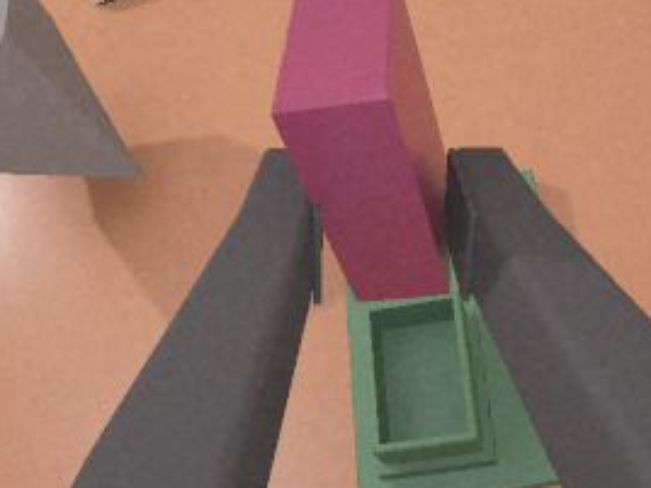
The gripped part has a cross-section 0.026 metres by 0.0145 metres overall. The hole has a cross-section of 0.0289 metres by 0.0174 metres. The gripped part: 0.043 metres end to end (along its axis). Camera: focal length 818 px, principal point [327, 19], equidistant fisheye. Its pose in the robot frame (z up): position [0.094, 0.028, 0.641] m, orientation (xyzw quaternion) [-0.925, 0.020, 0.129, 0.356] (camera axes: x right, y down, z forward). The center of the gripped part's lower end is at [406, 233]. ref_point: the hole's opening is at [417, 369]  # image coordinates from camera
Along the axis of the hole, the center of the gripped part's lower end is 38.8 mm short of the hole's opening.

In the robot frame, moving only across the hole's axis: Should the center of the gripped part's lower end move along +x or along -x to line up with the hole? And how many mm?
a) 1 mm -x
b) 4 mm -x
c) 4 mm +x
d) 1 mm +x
b

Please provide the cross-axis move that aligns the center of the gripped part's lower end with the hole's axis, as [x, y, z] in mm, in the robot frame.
[-4.5, -11.3, 0.0]

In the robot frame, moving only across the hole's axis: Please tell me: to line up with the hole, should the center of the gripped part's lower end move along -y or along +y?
-y

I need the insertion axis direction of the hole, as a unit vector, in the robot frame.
[0.00, 0.00, -1.00]

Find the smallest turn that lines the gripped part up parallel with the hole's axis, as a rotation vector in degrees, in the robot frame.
[10, 2, 0]

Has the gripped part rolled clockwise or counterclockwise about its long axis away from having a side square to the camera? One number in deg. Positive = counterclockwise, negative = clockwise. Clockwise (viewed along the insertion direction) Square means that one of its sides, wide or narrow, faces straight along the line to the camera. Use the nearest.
-16

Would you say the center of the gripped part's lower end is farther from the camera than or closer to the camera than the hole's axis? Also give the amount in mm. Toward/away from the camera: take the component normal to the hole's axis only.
9 mm farther

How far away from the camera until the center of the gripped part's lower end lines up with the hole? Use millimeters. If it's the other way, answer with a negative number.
-9

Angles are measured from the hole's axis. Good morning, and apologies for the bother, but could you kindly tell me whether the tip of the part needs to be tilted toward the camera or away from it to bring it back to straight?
Away

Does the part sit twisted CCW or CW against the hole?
It sits twisted 5° CW.

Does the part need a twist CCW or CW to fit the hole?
It needs a 5° twist CCW.
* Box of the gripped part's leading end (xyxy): [362, 171, 446, 300]
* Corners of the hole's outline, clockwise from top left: [369, 311], [452, 297], [469, 432], [379, 444]
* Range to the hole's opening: 16.6 cm
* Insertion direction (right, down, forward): [0.25, 0.65, 0.71]
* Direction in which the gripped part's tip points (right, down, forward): [0.27, 0.77, 0.59]
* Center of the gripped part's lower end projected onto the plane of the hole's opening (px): [439, 316]
